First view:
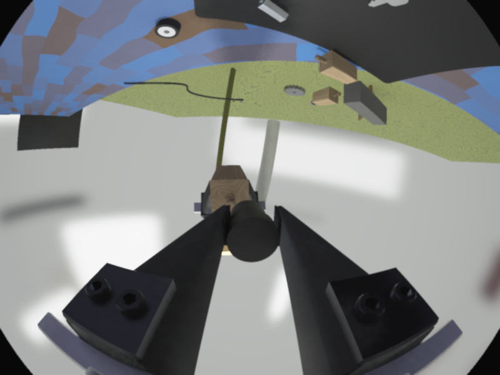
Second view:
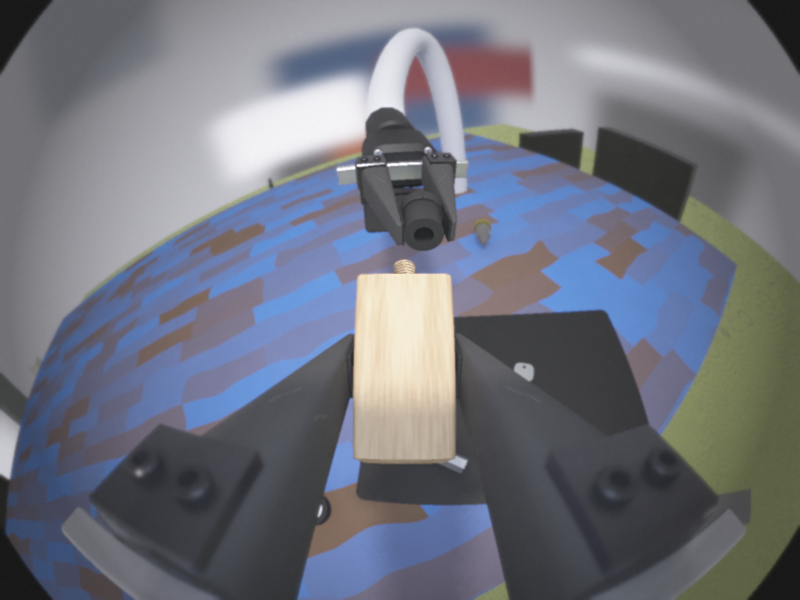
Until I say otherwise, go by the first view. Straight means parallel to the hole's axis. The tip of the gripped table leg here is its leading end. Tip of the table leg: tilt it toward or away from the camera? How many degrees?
Toward, 6°

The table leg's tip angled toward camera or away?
away

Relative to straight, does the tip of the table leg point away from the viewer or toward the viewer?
away

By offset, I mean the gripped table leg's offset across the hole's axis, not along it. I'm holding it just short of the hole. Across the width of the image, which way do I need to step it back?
To the right.

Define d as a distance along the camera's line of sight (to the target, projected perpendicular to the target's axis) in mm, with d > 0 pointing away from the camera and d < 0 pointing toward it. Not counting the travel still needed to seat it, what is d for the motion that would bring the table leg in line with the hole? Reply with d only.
-4.5

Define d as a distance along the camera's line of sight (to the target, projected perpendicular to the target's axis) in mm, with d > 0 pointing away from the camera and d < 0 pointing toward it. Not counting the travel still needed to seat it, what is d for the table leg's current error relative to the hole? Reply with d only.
4.5

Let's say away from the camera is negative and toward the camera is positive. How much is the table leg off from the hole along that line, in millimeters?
-4.5 mm
